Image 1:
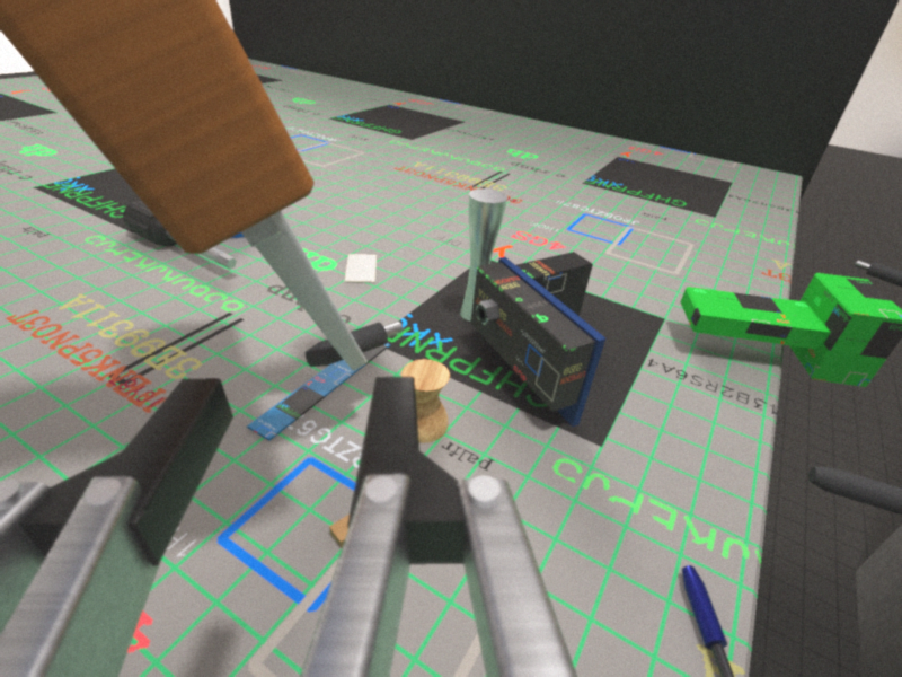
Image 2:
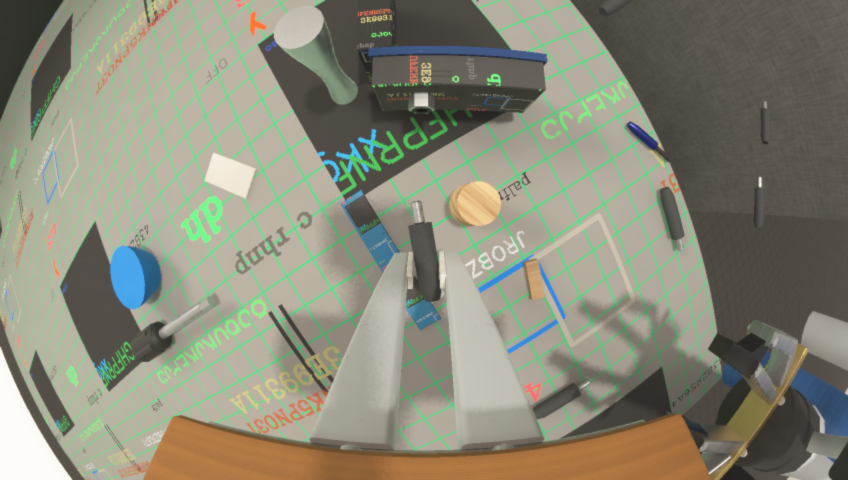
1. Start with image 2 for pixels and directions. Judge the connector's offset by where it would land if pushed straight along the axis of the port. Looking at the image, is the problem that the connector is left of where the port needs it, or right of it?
It's left of it.

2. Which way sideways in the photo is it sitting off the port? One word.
left

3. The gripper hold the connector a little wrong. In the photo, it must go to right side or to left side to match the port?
Right side

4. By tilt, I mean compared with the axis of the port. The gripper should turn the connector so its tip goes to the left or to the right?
So the tip goes to the right.

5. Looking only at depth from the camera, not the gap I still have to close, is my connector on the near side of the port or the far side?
It's on the near side.
